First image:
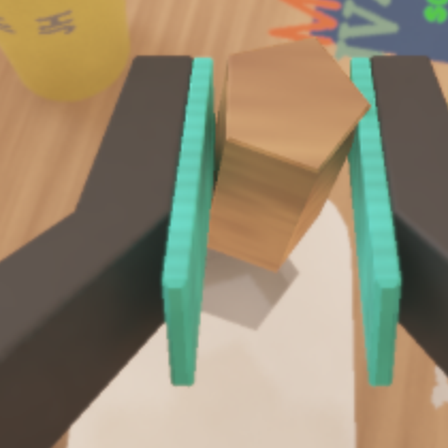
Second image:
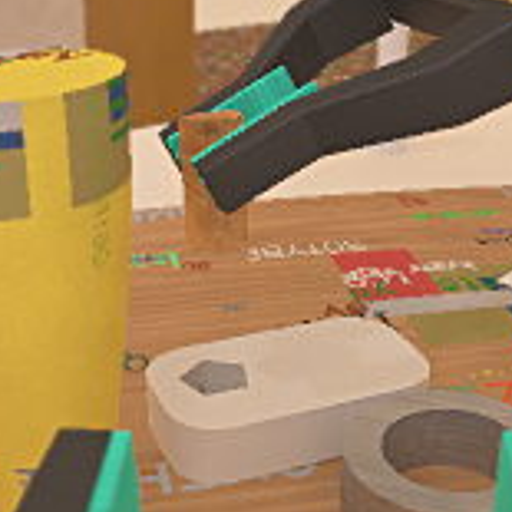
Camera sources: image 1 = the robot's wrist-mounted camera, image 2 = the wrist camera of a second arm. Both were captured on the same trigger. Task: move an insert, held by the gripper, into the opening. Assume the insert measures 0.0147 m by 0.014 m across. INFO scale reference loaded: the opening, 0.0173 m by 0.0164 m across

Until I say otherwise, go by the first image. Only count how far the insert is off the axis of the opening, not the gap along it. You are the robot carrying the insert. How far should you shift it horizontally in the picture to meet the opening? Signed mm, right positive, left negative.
-3 mm

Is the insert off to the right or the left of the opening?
It's off to the right.

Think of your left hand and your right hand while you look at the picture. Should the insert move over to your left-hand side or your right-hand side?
It should move over to the left-hand side.

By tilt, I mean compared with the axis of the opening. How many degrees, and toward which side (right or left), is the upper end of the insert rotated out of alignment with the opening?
8° to the right

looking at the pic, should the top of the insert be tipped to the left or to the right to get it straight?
left

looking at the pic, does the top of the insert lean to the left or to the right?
right

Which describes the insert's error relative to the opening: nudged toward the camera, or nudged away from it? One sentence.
It's nudged toward the camera.

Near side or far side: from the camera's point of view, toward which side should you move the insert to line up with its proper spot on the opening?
Far side
